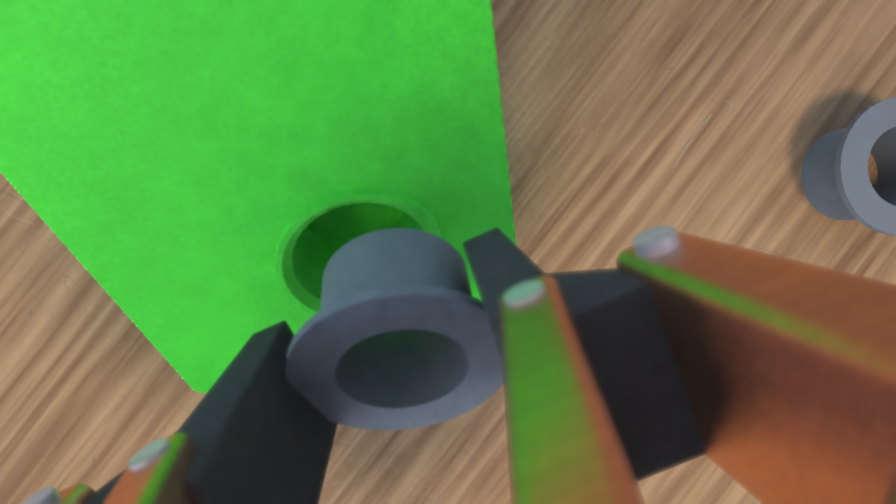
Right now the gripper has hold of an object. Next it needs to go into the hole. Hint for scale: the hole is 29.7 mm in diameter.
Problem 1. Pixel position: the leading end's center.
[396, 283]
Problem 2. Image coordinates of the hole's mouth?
[363, 264]
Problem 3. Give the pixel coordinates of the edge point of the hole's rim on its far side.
[374, 311]
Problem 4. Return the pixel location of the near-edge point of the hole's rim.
[351, 209]
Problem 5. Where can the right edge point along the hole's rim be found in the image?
[430, 251]
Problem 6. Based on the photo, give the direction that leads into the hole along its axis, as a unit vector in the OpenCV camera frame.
[-0.23, -0.63, 0.74]
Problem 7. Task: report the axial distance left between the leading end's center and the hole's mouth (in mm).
9.4
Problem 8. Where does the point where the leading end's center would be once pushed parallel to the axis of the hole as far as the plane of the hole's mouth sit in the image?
[389, 253]
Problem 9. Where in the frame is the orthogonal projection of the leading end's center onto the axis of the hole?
[368, 295]
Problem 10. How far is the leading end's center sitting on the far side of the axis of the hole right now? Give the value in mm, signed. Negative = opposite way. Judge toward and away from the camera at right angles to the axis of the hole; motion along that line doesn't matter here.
-1.8
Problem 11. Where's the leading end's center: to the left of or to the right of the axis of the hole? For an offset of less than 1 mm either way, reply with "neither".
right
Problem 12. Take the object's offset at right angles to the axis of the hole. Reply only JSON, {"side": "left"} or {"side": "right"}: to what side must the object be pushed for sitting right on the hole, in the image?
{"side": "left"}
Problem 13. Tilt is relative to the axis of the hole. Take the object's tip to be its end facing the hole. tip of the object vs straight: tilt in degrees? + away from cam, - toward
-2°
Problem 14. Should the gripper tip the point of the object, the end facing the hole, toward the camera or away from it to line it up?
Away from it
